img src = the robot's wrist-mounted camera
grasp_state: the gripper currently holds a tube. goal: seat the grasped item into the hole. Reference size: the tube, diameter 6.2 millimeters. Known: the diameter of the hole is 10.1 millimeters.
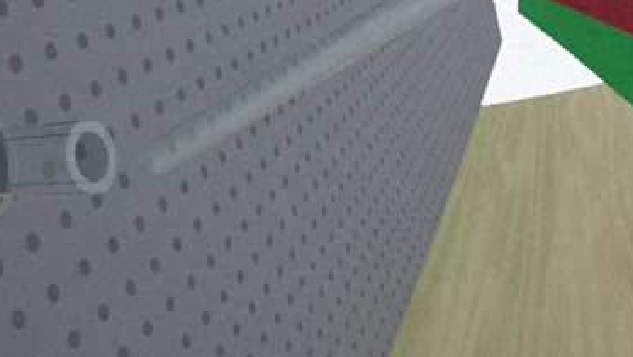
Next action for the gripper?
Swing the tube's rear end 21.1 degrees toward the bottom of the picture and 4.4 degrees toward the viewer, pivoting on its leading end. Shift the tube 1.4 mm toward the top of the picture. Then slide it straight in.

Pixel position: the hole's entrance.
[92, 156]

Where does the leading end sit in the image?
[151, 159]

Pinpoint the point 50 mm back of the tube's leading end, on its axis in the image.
[381, 22]

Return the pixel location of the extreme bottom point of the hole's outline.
[95, 182]

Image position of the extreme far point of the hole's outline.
[108, 155]

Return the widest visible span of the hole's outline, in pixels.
51 px

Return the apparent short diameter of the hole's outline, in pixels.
33 px

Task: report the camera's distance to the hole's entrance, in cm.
14.2 cm

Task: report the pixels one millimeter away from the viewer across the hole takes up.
3.3

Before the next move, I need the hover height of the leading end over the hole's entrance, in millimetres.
15.3 mm

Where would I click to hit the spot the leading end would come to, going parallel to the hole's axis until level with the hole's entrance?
[90, 164]

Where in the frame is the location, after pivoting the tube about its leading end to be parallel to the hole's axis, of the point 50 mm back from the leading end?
[412, 128]
